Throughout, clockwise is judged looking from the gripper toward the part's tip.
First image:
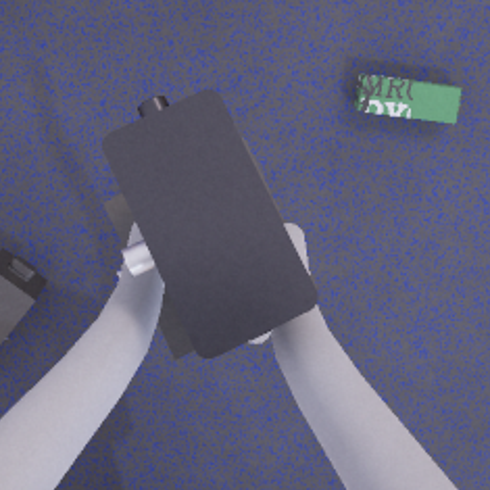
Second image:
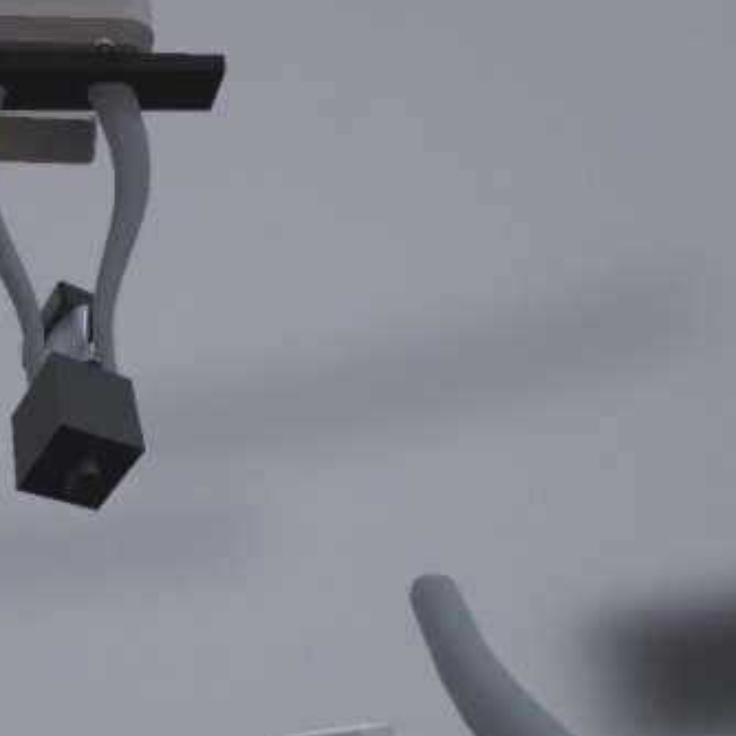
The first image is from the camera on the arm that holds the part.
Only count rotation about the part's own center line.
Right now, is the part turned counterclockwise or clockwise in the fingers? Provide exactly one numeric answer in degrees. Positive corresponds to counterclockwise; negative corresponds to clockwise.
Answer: 28.3

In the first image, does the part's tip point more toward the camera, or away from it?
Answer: away
